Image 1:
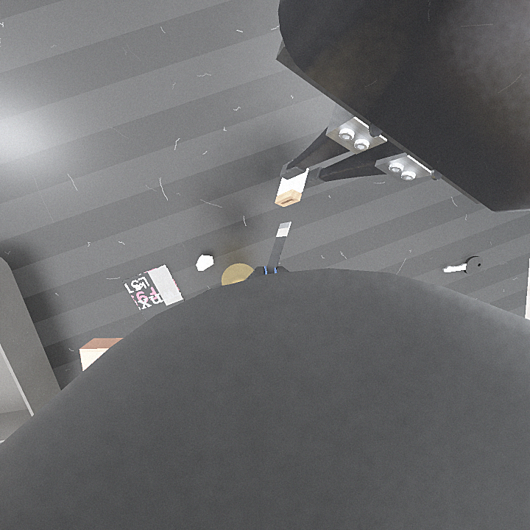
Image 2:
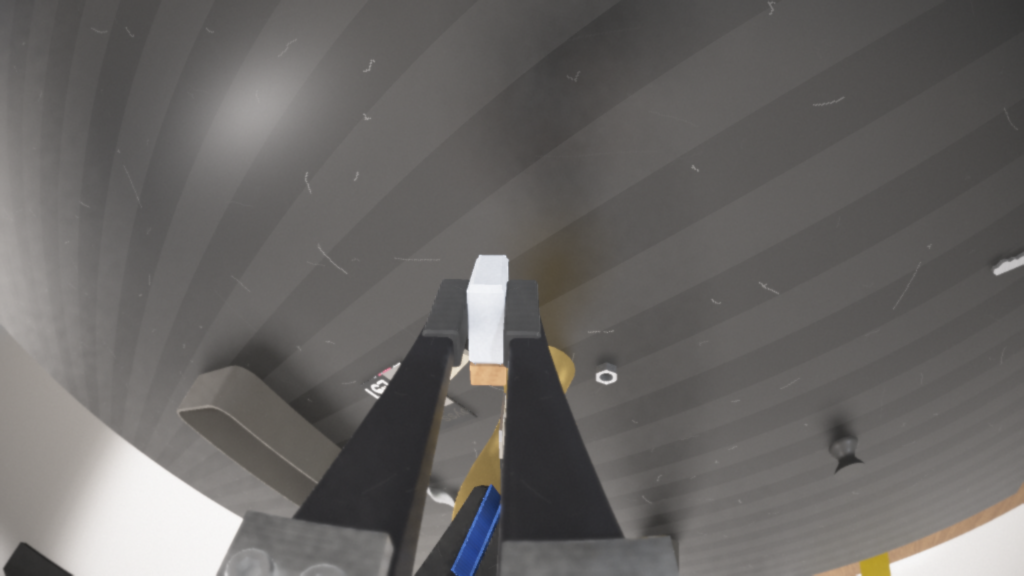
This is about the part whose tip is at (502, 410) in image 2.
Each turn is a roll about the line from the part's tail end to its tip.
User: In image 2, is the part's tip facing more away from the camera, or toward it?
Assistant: toward
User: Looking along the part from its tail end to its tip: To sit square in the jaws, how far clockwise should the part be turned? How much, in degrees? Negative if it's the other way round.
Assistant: -21
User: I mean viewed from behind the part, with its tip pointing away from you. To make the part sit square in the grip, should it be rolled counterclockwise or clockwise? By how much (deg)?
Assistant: counterclockwise, 21°
